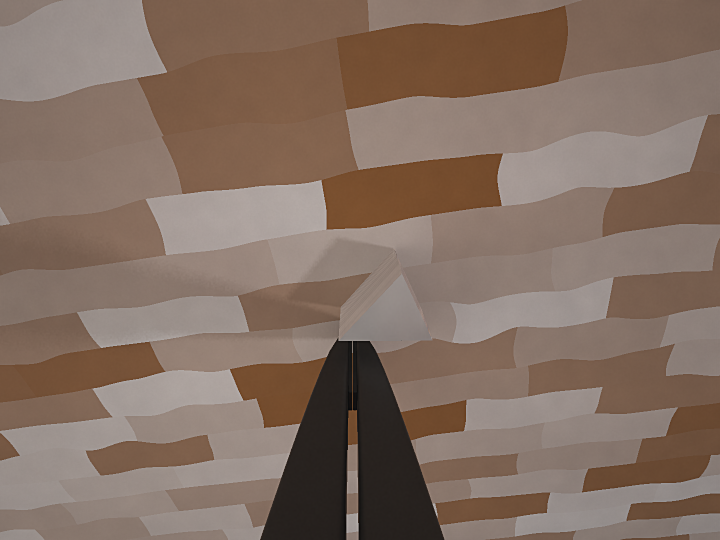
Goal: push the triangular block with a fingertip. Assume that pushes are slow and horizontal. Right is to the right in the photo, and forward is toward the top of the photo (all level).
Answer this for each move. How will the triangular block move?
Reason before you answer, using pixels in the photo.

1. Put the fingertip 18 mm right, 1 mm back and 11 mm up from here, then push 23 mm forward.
Center of mass: (387, 302)
Path: (386, 357) to (388, 319)
The line of the push goes through the center of mass.
That leaves almost no lever to turn it.
Answer: It slides along with almost no turn.
